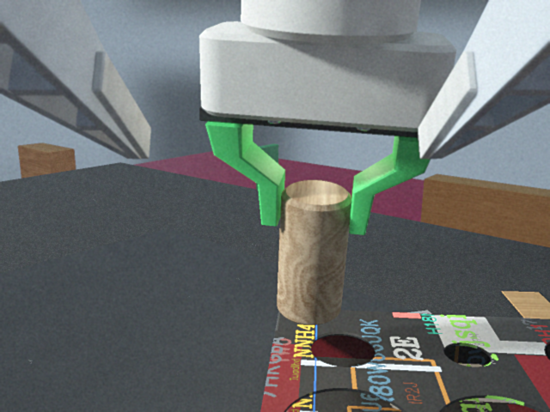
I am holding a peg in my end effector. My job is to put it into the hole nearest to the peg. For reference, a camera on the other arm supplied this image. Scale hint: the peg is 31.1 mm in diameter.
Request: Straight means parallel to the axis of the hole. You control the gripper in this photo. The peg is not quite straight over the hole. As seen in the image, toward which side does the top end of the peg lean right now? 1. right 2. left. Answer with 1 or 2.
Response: 1
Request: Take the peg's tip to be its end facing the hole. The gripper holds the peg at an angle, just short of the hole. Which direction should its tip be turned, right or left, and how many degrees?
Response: Right, 2 degrees
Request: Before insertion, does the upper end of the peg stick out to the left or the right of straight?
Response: right
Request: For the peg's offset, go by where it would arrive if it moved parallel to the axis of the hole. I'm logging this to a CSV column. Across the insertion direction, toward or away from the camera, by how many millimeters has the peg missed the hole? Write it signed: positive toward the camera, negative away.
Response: 6.7
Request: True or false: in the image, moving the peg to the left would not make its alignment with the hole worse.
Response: False
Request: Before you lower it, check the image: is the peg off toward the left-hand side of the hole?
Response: Yes
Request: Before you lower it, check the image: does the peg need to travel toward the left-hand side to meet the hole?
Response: No
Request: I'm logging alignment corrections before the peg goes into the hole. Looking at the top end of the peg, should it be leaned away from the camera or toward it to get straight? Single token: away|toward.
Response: away
